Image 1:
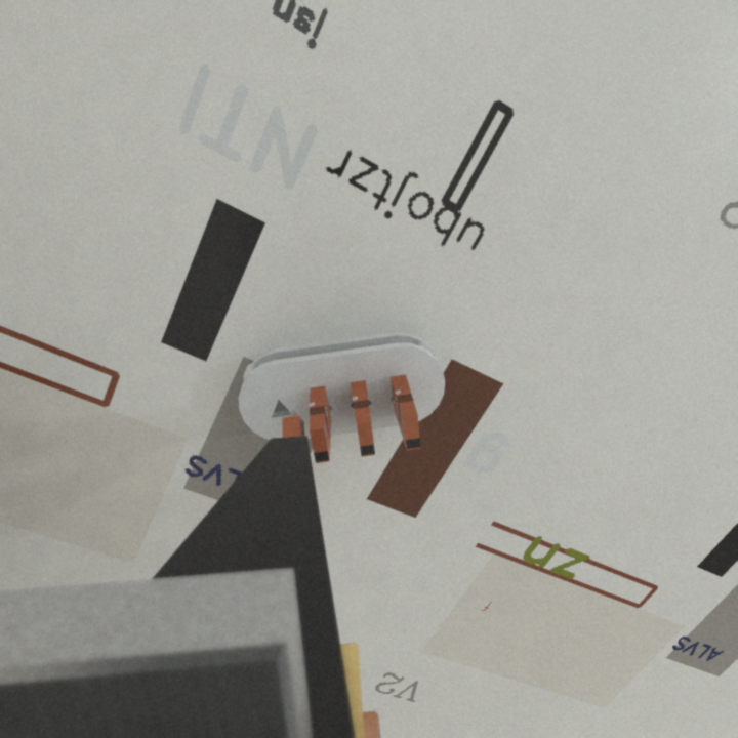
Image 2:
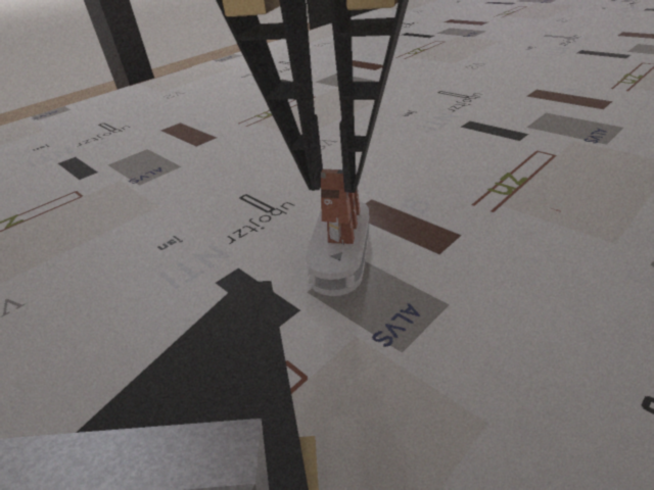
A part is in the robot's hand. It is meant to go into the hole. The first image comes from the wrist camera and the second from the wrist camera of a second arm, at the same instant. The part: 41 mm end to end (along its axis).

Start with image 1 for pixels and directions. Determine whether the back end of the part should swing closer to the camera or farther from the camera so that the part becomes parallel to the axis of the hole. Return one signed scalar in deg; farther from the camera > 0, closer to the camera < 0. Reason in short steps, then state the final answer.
If it were straight, the part would be seen about 28° from end-on
It's seen about 29° from end-on
Its back end leans 29 - 28 = 1° farther from the camera, so its leading end points closer to the camera
Answer: -1
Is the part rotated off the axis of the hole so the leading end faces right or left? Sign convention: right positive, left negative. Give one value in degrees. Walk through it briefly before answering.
Leading end at (294, 418)
10 mm back along its center line: (294, 433)
If it were straight, that would be at (292, 432)
The difference has a component of 2.0 px right
At about 3.05 px/mm, that's 2.0 / 3.05 = 0.7 mm
Its back end leans asin(0.7 / 10) = 4° that way, so its leading end points left
Answer: -4
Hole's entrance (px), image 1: (281, 410)
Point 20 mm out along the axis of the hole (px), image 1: (275, 439)
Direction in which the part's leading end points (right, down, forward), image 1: [-0.14, -0.40, 0.90]
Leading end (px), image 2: (336, 238)
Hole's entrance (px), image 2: (337, 256)
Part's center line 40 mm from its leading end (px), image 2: (333, 172)
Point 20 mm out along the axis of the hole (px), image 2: (334, 227)
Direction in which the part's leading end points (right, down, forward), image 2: [0.05, 0.82, 0.56]
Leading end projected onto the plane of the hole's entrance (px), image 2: (337, 250)
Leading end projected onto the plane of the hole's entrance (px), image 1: (295, 407)
